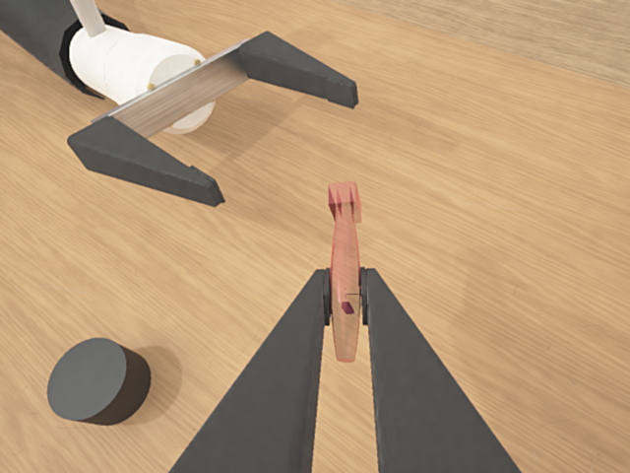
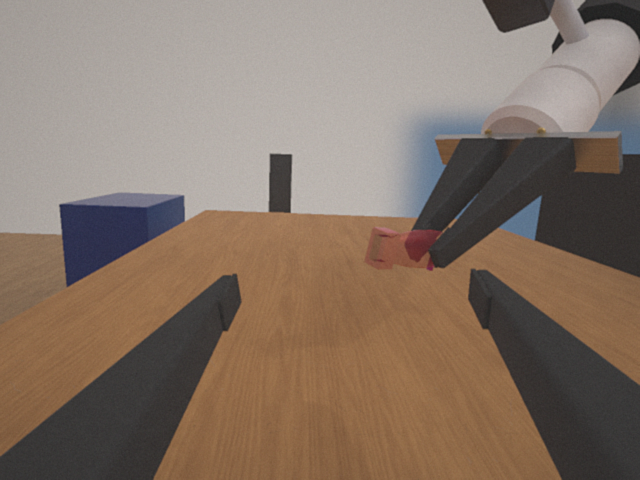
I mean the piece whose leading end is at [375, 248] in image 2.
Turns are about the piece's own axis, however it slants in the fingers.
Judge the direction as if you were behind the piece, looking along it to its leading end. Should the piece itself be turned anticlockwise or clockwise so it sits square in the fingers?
Clockwise
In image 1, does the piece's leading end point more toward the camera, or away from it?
Away
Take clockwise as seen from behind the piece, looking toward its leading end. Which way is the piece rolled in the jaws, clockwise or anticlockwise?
Anticlockwise
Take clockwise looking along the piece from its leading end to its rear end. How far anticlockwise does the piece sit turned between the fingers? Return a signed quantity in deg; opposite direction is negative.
-7
